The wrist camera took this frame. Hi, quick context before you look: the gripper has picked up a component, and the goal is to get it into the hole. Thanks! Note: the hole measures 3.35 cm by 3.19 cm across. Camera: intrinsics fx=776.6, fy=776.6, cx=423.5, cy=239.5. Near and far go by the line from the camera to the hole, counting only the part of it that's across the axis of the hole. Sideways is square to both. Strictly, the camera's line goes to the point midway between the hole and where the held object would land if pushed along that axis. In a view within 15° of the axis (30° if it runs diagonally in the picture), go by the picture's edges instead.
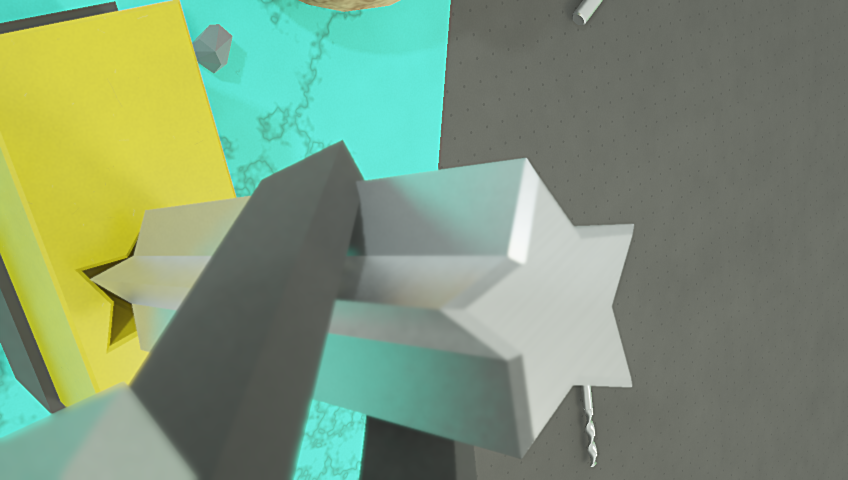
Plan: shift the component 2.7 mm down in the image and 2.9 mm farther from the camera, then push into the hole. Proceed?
Not yet. Swing the component's back end 6° down in the image and 7° farther from the camera, pivoting on its tip. Twist it 13° clockwise, as seen from its back end. Then make that move, and push it straight in.
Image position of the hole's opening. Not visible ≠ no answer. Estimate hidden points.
(151, 286)
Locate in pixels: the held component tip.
(163, 279)
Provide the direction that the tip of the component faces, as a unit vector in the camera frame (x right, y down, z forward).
[-0.62, 0.02, 0.79]
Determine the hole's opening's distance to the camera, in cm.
21.0 cm
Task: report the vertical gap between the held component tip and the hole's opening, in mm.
10.6
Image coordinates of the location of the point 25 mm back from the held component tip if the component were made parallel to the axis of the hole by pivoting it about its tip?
(210, 299)
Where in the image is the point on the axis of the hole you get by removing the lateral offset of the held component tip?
(168, 294)
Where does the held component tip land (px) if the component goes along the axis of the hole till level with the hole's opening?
(146, 272)
